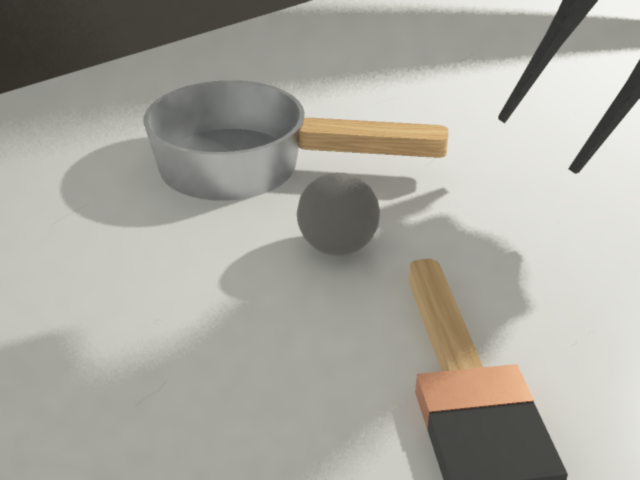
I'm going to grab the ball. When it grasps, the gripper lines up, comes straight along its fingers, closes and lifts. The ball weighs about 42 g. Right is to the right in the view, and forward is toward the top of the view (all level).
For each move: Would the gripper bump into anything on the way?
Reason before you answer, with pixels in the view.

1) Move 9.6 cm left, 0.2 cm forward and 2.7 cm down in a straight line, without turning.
Path of the gripper's tip: (534, 145) to (386, 178)
Height above the table: 4.2 cm to 1.5 cm
After 3.6 cm, a finger hits the pan at (447, 131).
Answer: Yes.
